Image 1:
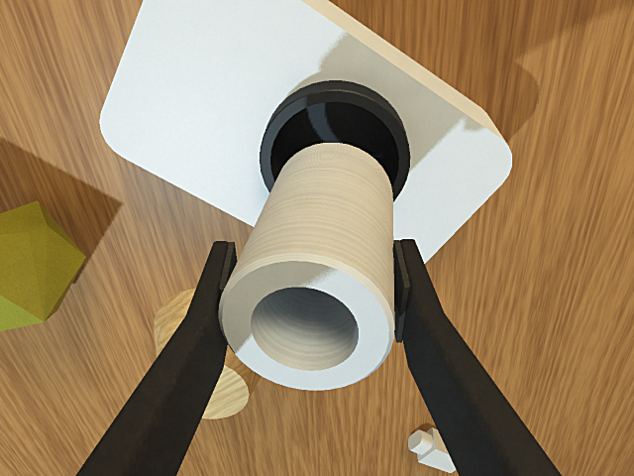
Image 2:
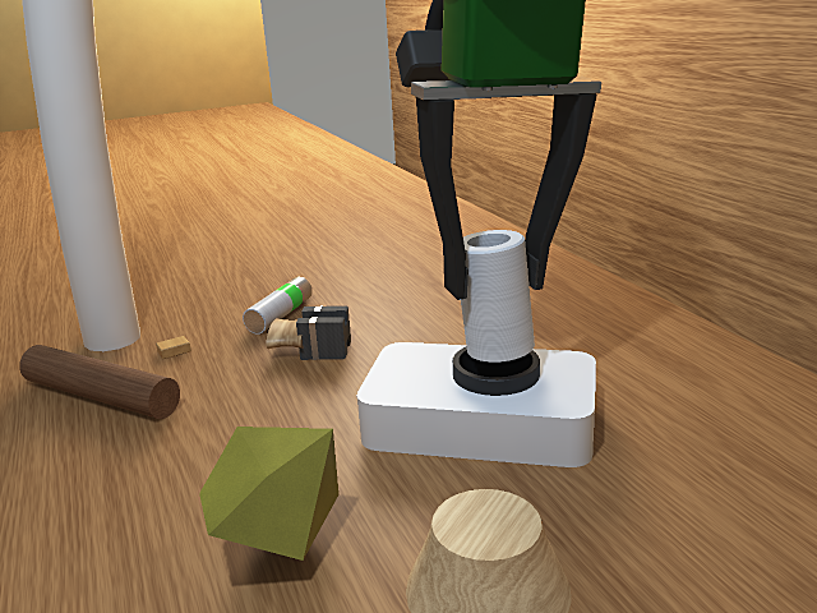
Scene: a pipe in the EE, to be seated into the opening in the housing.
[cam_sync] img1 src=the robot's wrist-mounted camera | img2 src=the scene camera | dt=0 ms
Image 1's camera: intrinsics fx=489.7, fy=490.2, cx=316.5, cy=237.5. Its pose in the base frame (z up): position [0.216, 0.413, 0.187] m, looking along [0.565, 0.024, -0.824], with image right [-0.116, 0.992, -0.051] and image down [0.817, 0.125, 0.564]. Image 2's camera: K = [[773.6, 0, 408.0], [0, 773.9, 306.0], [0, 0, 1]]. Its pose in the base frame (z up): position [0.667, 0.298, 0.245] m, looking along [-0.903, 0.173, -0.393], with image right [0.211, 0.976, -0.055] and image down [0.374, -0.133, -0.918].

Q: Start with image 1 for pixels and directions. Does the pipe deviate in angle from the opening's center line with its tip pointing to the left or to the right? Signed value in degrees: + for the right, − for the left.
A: +4
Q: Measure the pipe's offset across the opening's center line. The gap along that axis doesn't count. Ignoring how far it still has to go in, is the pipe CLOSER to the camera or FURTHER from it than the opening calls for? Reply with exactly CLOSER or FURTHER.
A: FURTHER
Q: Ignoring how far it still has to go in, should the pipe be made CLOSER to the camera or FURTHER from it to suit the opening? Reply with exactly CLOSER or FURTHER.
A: CLOSER
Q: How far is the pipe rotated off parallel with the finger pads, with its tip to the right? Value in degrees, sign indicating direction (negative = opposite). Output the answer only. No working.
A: +8
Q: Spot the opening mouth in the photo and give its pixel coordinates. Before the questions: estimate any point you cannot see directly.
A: [334, 164]
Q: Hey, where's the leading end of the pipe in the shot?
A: [333, 199]
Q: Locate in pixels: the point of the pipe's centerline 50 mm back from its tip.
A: [312, 294]
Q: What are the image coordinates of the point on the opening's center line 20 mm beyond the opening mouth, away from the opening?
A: [332, 194]
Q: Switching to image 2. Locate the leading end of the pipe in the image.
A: [500, 346]
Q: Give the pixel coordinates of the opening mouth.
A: [495, 359]
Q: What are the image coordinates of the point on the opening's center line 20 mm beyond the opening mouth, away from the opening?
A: [495, 327]
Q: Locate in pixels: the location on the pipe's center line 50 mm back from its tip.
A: [491, 262]
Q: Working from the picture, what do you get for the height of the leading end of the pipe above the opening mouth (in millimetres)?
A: 11 mm
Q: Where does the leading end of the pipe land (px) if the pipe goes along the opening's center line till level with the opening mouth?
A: [500, 364]
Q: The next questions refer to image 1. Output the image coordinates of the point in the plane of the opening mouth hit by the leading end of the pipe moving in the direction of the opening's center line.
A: [334, 182]
